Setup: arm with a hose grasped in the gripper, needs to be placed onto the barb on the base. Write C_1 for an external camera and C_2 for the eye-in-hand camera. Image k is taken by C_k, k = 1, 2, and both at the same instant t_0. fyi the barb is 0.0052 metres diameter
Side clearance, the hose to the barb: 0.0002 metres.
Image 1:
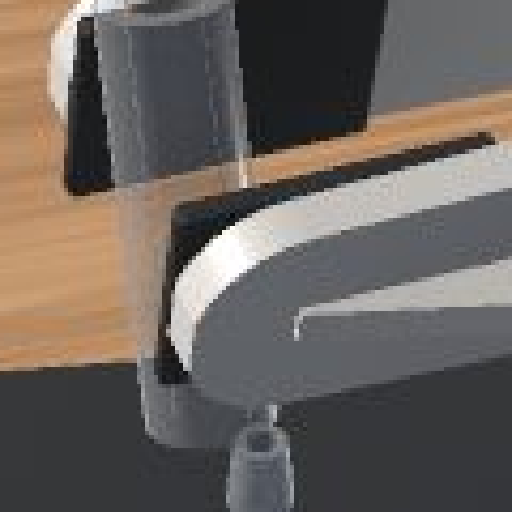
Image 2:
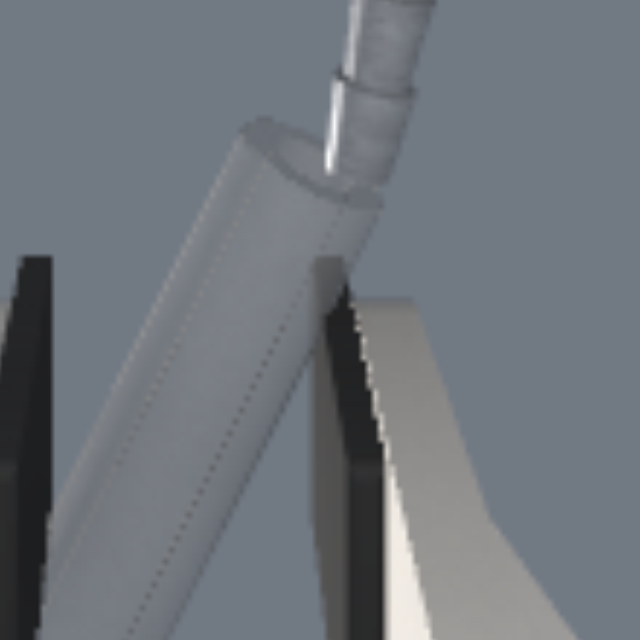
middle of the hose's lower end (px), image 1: (212, 420)
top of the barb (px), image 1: (261, 441)
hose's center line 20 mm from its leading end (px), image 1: (183, 176)
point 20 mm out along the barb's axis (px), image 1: (263, 228)
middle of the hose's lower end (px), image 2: (314, 163)
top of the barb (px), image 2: (357, 170)
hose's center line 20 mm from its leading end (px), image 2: (177, 439)
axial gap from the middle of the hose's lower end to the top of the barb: 1.3 mm
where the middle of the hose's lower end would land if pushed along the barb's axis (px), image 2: (318, 143)
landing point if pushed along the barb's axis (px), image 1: (212, 433)
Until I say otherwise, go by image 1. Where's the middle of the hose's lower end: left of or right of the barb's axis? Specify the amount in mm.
3.7 mm left
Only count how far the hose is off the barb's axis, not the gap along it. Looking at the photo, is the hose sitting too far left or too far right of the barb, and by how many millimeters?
Too far left, 3.7 mm
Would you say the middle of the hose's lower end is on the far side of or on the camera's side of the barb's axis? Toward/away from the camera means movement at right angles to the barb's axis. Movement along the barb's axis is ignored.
far side
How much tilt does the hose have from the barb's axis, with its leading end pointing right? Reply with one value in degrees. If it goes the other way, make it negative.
6
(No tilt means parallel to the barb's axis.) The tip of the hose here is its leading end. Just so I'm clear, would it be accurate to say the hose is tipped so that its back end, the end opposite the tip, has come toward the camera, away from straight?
No
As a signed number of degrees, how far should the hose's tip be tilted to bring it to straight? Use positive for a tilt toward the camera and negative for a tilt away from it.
-13°
